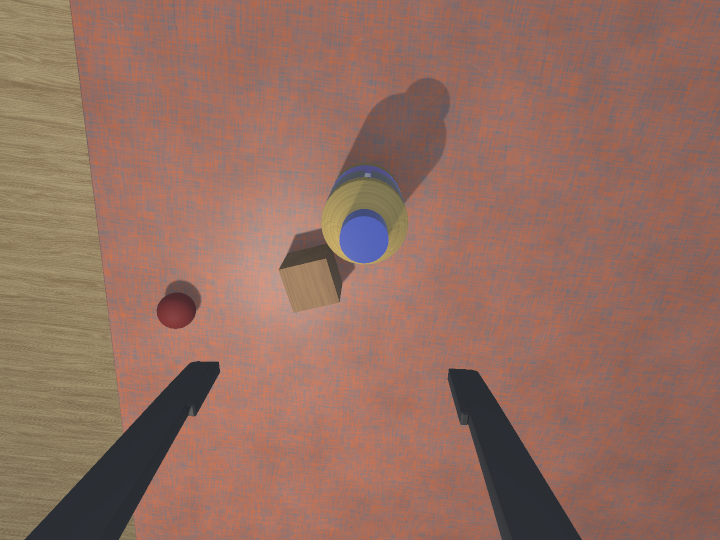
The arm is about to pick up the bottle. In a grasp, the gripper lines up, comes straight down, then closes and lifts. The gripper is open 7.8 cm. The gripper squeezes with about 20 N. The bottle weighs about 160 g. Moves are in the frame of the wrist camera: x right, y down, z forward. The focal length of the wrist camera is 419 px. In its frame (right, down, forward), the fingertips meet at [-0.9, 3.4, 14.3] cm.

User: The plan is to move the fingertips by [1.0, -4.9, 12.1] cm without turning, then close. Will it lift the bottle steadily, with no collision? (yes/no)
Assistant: no

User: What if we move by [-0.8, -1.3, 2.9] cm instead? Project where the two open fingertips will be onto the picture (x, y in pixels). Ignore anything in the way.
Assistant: [225, 319] and [414, 325]

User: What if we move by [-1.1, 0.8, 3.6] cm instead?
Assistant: [221, 366] and [403, 372]
